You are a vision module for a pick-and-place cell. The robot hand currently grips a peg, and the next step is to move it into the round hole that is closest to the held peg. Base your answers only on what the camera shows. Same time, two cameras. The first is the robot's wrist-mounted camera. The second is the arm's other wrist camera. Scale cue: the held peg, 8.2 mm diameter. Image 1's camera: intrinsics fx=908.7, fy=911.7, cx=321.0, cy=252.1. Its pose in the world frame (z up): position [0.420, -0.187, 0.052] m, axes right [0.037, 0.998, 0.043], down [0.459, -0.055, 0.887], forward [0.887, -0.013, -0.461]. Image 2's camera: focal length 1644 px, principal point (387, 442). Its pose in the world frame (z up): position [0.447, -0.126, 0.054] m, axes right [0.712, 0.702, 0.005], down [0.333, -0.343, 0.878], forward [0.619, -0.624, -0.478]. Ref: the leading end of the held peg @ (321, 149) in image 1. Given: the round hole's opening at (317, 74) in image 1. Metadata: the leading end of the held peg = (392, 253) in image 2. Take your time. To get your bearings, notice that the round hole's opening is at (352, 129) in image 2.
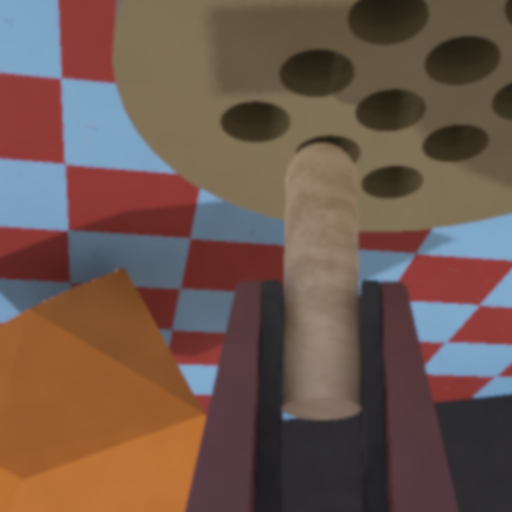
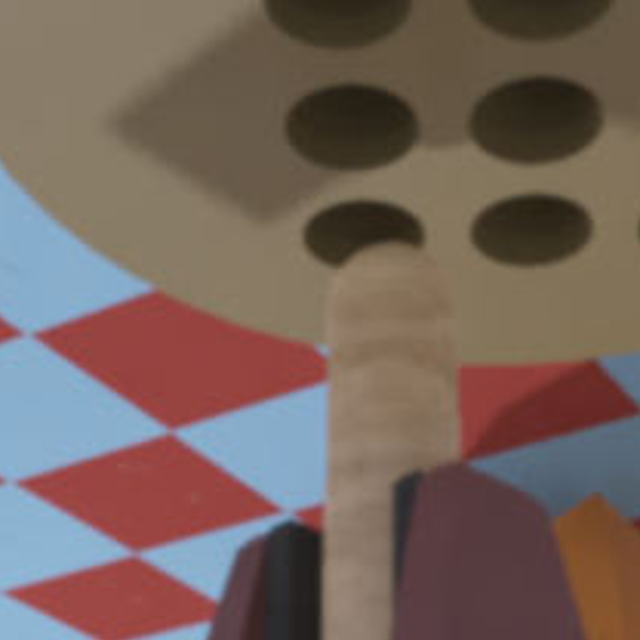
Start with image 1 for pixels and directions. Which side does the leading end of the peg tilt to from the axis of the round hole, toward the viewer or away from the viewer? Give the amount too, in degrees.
toward, 2°
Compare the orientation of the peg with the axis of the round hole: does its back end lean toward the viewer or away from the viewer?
away
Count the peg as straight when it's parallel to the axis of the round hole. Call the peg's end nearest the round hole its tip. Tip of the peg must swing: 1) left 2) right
1
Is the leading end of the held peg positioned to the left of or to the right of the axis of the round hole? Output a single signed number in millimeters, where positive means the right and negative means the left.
0.1
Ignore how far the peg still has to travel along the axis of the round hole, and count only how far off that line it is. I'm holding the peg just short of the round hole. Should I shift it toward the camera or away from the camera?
I should shift it toward the camera.
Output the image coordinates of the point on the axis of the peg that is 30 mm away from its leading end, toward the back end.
(321, 400)
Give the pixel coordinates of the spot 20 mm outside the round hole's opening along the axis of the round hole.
(324, 223)
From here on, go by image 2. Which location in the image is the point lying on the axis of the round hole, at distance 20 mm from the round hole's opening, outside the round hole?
(350, 394)
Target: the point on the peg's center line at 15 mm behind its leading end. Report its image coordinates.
(392, 466)
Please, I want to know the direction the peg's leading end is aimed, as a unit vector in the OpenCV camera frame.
[0.00, -0.90, 0.43]
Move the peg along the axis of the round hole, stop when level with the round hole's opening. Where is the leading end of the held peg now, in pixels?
(391, 153)
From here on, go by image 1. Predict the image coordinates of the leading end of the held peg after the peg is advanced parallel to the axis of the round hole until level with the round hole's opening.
(318, 93)
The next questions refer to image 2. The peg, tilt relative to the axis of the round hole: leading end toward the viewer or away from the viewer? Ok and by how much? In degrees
toward, 3°
